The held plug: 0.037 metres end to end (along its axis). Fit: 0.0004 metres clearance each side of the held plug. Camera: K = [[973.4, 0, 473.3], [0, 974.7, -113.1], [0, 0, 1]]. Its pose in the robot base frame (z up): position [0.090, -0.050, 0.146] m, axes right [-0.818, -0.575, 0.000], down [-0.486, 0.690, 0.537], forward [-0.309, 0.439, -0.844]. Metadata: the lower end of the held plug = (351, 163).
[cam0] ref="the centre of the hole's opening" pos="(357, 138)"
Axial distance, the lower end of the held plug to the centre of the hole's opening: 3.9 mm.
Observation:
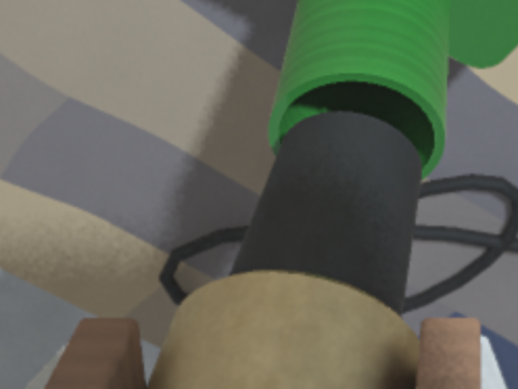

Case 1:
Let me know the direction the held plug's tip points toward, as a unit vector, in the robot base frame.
[-0.08, -0.06, -1.00]
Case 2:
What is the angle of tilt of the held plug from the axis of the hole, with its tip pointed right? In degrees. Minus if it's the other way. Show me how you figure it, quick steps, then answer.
Tip at (351, 163)
20 mm back along its center line: (310, 317)
If it were straight, that would be at (329, 317)
The difference has a component of 19.6 px left
At about 9.99 px/mm, that's 19.6 / 9.99 = 2.0 mm
Its rear end leans asin(2.0 / 20) = 6° that way, so its tip points right
Answer: 6
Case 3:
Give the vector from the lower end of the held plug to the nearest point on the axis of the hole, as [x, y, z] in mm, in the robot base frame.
[-0.2, -0.2, 0.0]
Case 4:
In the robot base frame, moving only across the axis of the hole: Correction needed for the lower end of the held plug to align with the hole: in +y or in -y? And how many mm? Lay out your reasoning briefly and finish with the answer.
Move right ≈ 0.3 mm, along [-0.90, -0.44, 0.00]
Move away from the camera ≈ -0.1 mm, along [-0.44, 0.90, 0.00]
y: 0.3 × -0.44 + -0.1 × 0.9 = -0.2 mm
Answer: -y, 0.2 mm
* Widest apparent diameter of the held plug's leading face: 144 px
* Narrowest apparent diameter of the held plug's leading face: 97 px
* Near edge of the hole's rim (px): (364, 81)
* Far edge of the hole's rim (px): (349, 190)
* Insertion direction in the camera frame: [0.00, -0.54, 0.84]
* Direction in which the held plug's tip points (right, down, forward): [0.10, -0.53, 0.84]
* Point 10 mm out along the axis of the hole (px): (348, 205)
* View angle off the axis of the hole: 47°
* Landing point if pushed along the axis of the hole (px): (354, 138)
